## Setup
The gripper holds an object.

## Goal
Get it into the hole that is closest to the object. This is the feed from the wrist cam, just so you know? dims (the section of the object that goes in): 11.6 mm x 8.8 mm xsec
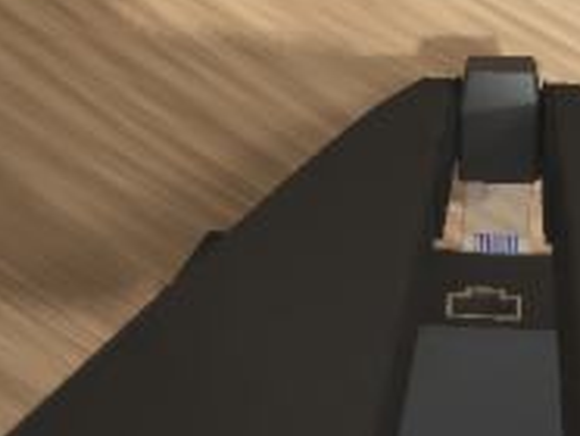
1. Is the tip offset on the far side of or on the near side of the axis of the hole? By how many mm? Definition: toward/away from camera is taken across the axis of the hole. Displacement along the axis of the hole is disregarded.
0.3 mm to the far side
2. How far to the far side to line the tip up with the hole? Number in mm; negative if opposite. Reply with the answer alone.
-0.3
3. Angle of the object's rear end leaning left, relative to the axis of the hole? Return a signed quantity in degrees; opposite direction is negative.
1
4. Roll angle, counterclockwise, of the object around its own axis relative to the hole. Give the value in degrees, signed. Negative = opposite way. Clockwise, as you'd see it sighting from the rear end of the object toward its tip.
0
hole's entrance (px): (484, 305)
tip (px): (496, 245)
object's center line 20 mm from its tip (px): (499, 144)
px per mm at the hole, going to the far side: 2.7
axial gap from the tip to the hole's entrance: 12.8 mm
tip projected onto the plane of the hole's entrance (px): (493, 305)
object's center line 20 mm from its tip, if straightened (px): (500, 144)
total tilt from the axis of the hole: 1°
